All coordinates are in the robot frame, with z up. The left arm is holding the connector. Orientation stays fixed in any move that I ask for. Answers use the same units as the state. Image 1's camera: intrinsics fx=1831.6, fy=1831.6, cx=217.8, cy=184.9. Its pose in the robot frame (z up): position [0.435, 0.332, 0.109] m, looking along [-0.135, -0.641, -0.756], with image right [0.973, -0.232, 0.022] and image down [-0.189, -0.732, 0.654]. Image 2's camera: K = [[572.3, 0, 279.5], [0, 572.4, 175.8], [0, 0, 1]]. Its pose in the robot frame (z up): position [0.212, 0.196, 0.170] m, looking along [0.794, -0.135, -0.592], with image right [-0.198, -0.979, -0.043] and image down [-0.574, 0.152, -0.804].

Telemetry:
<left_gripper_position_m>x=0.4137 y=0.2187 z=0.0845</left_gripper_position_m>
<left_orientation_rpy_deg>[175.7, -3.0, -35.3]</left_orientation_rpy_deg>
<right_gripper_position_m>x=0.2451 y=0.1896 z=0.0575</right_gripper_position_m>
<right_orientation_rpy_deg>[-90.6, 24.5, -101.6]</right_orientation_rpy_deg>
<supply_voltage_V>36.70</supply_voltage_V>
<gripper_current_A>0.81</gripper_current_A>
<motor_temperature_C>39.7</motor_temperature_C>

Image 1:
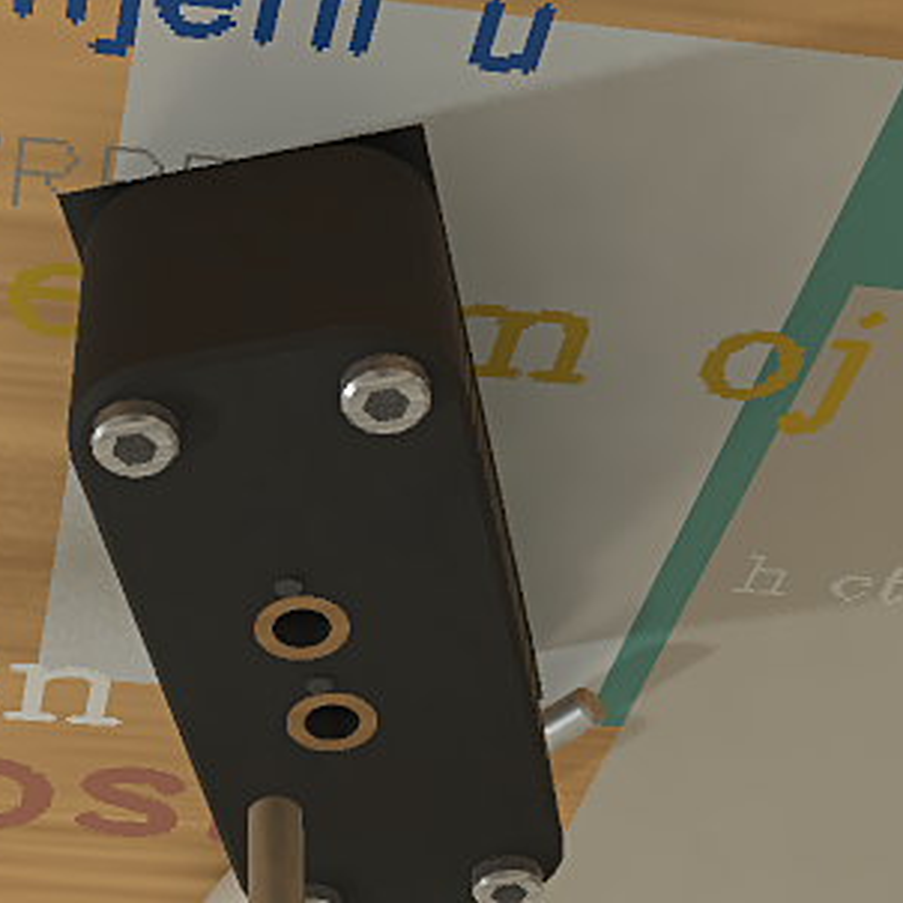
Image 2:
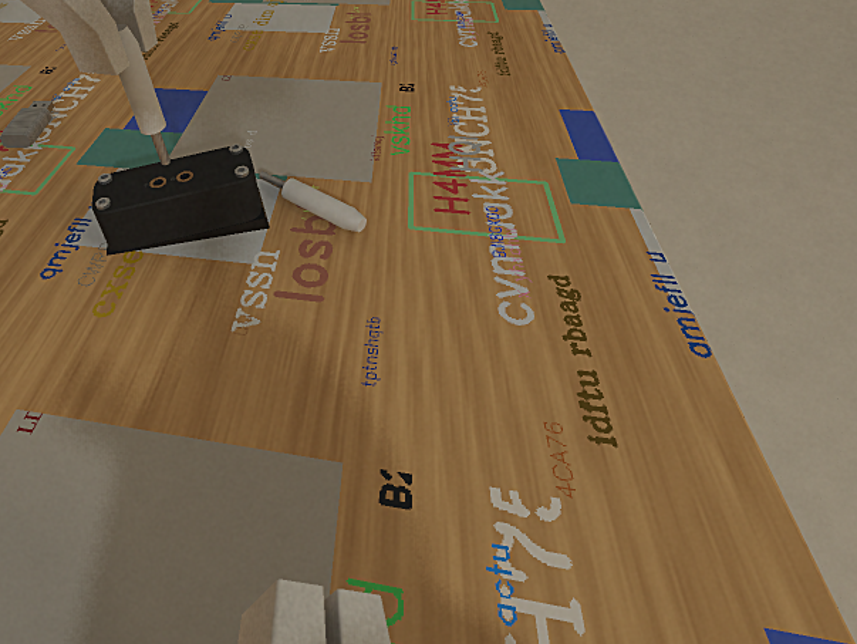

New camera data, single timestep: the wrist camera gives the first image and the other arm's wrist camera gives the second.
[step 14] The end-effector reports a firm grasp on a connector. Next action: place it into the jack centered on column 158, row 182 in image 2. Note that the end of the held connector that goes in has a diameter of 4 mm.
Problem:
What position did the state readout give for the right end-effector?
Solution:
x=0.2451 y=0.1896 z=0.0575

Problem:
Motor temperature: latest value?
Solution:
39.7 C
